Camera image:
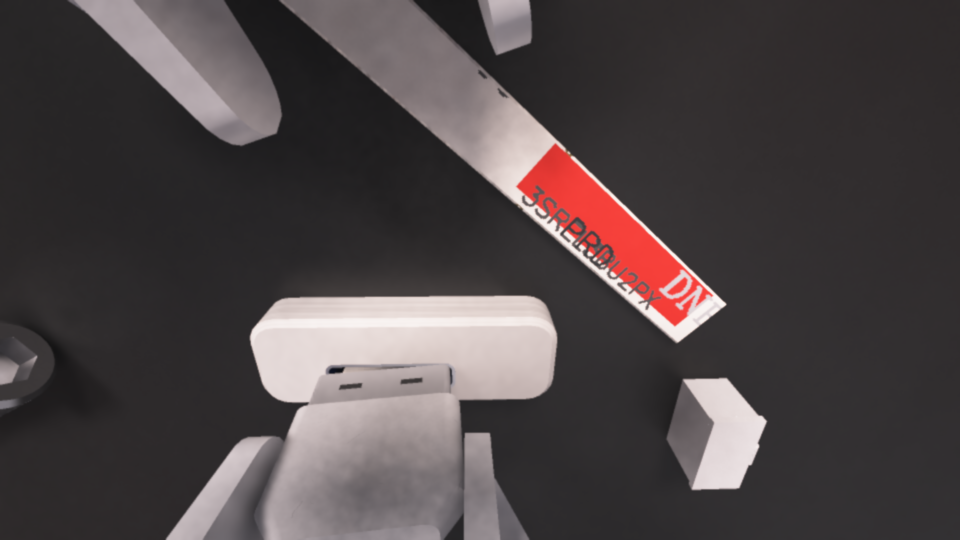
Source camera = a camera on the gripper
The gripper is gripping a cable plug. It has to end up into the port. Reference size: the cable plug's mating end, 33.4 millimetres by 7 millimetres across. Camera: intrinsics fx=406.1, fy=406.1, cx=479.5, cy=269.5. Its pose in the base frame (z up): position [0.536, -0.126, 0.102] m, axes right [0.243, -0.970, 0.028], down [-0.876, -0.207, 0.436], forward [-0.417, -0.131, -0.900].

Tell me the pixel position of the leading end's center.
[385, 379]

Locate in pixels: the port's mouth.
[391, 377]

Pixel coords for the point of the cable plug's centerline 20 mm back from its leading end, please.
[375, 441]

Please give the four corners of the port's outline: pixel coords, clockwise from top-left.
[327, 367], [451, 365], [452, 386], [331, 388]

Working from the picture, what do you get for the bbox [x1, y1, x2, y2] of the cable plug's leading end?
[317, 363, 450, 395]

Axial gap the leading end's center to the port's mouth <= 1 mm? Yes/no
No

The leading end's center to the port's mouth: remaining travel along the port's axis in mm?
5.7 mm

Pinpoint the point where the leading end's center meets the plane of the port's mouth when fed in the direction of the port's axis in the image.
[389, 365]

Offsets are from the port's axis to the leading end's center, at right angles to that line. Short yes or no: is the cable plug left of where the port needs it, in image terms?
Yes

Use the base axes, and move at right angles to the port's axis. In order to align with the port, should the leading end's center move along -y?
Yes

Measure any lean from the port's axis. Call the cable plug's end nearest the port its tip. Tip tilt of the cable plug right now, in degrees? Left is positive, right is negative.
+4°

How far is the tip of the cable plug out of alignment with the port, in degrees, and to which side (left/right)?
4 degrees, left

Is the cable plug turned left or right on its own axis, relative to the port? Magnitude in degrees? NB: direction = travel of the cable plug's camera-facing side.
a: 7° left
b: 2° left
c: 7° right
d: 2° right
b

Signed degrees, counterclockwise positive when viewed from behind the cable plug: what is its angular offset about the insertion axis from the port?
+2

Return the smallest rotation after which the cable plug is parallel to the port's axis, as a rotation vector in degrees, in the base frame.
[-4, -1, 0]

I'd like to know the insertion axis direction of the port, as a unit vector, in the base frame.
[0.00, 0.00, -1.00]

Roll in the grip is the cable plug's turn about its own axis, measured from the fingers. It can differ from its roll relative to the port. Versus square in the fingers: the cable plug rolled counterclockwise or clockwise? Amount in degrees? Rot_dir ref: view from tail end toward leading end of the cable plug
2° counterclockwise

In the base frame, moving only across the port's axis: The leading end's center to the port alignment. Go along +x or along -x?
-x

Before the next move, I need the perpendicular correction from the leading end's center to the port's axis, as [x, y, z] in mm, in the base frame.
[-4.0, -1.0, 0.0]

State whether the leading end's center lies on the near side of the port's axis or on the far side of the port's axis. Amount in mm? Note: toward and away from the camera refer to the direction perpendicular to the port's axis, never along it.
3.9 mm to the near side

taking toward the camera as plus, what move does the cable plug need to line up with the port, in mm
-3.9 mm

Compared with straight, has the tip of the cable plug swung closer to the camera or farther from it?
farther

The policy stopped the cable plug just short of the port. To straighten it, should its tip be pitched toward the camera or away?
Its tip should be pitched toward the camera.
